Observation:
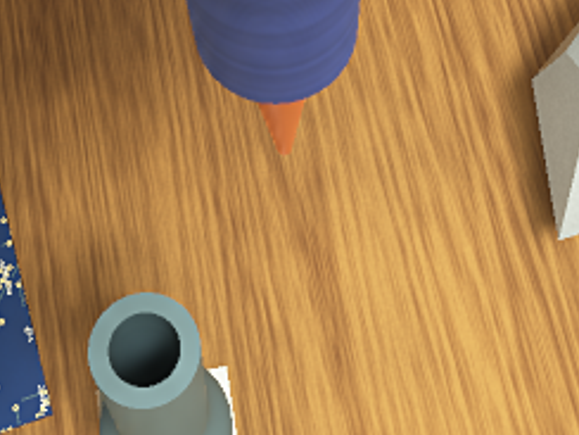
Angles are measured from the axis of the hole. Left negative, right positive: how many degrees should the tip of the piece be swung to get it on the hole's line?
-2.4°
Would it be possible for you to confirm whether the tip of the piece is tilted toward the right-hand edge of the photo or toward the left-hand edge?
It is tilted toward the right-hand edge.
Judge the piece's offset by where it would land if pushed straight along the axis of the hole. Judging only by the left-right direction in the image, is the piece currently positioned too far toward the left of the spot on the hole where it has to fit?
No
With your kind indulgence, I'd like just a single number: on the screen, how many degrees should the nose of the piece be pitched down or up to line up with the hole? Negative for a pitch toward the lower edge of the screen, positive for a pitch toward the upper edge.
-4.7°
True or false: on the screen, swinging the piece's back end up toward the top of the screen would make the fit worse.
False
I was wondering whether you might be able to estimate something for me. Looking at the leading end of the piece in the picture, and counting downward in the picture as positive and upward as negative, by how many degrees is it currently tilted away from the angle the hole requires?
-4.7°
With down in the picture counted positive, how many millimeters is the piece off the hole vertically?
-19.2 mm
